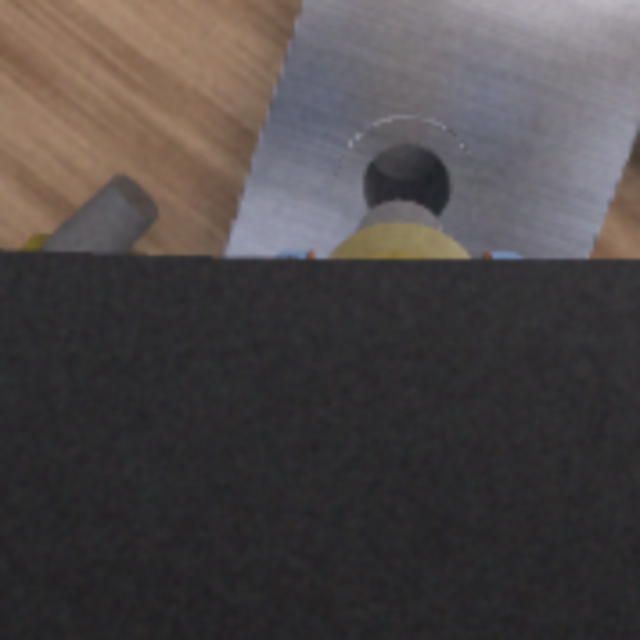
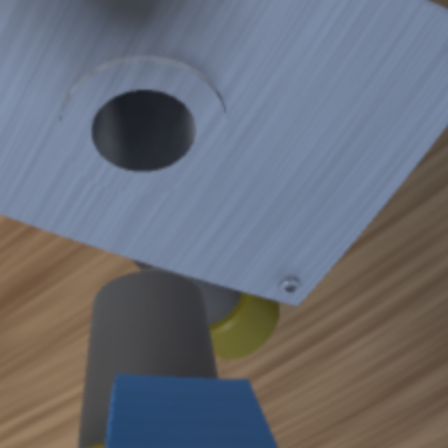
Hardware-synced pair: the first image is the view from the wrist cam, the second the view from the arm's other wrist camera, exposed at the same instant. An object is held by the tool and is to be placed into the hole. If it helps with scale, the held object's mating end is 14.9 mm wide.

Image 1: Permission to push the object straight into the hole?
Not yet. Shift the object 1.2 mm right. Then guide it straight in.
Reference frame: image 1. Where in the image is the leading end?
(399, 244)
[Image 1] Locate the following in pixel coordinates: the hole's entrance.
(406, 187)
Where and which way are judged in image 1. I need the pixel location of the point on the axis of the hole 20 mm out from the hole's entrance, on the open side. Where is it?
(407, 219)
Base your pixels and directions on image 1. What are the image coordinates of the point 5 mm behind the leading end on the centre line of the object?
(399, 255)
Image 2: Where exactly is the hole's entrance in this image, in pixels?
(143, 132)
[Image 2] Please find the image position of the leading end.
(149, 307)
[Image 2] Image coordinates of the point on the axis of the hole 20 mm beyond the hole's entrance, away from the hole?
(147, 227)
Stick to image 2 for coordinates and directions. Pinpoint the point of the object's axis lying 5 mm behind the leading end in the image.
(150, 340)
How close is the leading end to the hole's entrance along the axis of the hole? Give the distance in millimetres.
32.5 mm
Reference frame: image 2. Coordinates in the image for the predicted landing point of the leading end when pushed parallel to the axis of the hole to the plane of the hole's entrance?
(143, 138)
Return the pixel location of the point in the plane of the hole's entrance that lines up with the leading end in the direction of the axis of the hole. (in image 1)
(399, 188)
